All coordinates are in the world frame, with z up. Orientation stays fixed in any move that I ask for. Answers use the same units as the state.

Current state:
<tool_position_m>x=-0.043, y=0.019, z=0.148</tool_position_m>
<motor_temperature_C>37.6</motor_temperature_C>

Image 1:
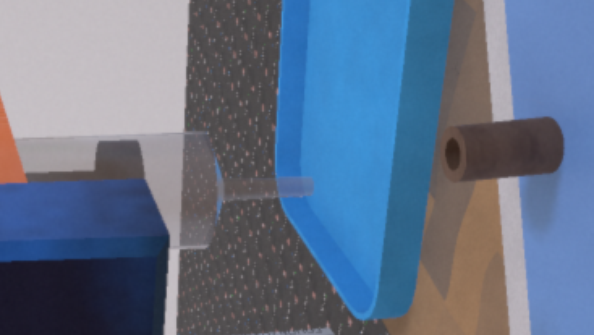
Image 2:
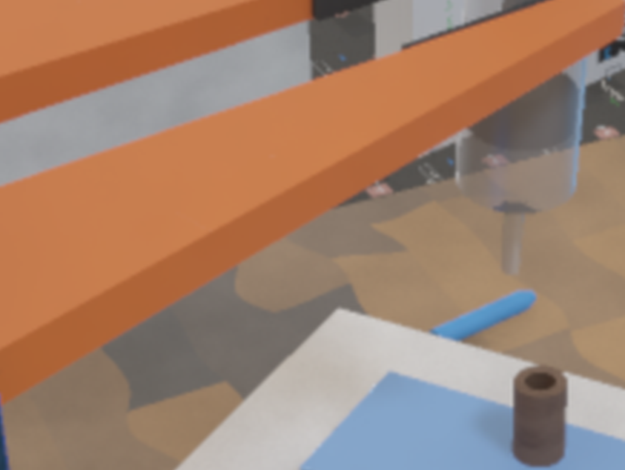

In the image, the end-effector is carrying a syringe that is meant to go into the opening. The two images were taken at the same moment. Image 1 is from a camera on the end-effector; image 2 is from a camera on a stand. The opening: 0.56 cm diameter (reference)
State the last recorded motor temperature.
37.6 C
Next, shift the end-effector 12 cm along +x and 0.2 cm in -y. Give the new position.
x=0.077, y=0.017, z=0.148
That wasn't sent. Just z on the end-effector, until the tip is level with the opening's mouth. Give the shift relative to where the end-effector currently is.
x=0.000, y=0.000, z=-0.026
